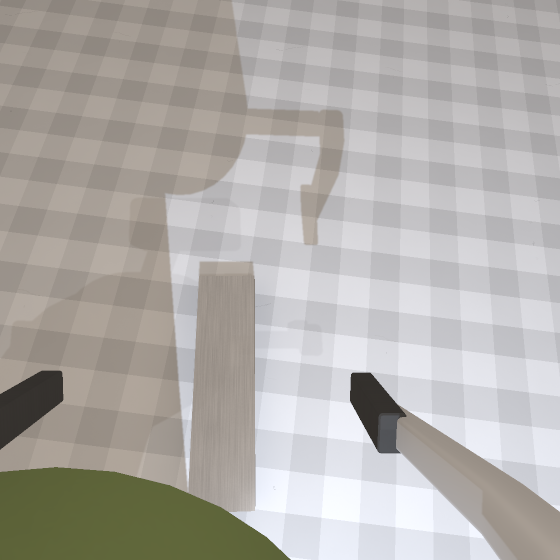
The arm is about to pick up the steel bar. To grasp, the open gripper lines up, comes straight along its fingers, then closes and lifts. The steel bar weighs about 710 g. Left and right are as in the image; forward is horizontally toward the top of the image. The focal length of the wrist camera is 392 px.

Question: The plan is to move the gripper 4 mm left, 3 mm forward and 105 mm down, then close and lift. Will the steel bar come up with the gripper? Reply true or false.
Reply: true
